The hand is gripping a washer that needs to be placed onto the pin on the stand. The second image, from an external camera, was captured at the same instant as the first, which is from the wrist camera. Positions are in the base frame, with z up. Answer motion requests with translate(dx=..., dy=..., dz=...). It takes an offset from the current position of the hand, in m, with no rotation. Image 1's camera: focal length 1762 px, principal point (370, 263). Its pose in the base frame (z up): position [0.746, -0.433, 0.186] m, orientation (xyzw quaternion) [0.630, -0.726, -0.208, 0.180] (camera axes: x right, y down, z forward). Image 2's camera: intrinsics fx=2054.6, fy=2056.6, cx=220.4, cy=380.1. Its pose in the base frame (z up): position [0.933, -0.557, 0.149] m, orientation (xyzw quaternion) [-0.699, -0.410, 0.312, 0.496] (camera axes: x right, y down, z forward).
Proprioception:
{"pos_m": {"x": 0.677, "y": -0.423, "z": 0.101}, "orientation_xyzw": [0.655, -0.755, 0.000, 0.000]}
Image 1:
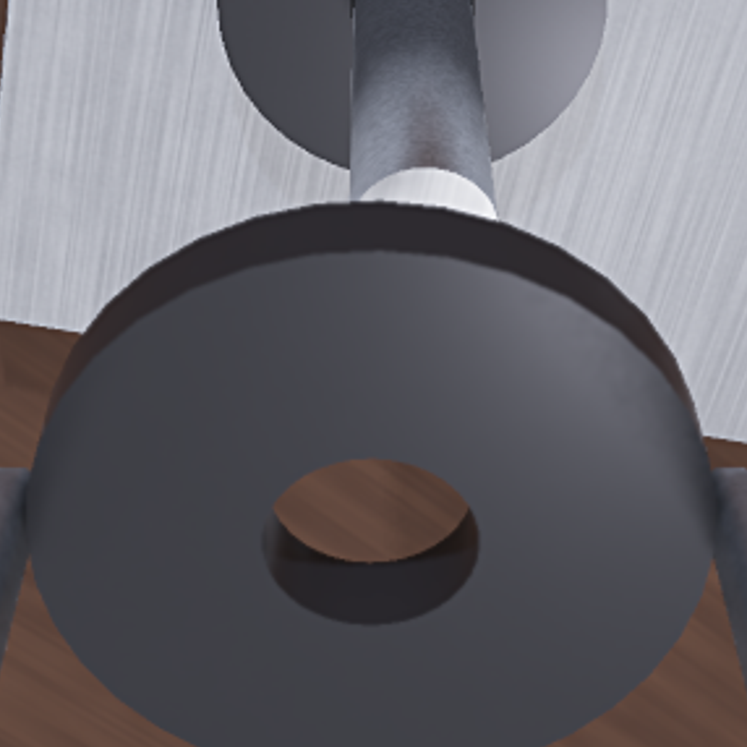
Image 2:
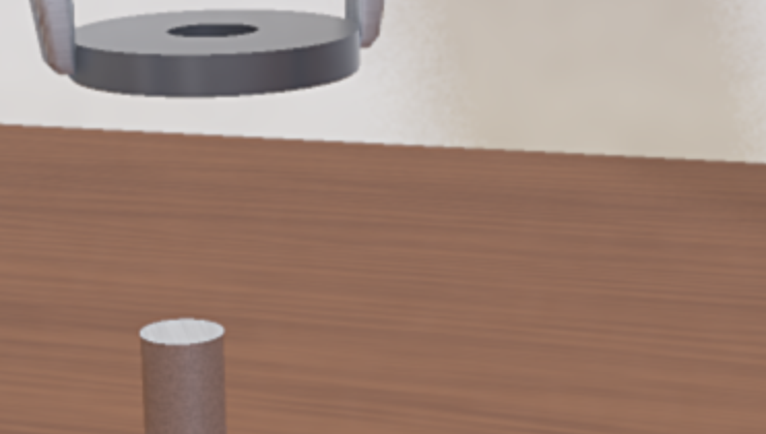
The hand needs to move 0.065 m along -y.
translate(dx=0.000, dy=-0.065, dz=0.000)

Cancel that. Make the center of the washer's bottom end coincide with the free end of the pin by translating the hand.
translate(dx=-0.006, dy=-0.004, dz=-0.039)

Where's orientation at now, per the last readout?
[0.655, -0.755, 0.000, 0.000]
